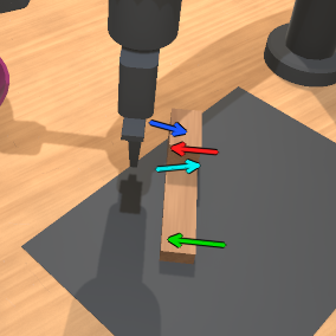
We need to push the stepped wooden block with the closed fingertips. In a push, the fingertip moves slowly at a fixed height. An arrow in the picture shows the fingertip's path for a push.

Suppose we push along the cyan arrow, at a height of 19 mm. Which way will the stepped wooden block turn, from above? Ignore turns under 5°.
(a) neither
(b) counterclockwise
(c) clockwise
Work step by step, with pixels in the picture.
The push goes from [157, 169] to [197, 165].
In the picture, it goes mostly right.
The center of mass is at [181, 170]. Projected to the push's height, it's at [182, 166].
The push's line passes through the center of mass.
Pushing right, through the center of mass, slides it with almost no turn.
Answer: a
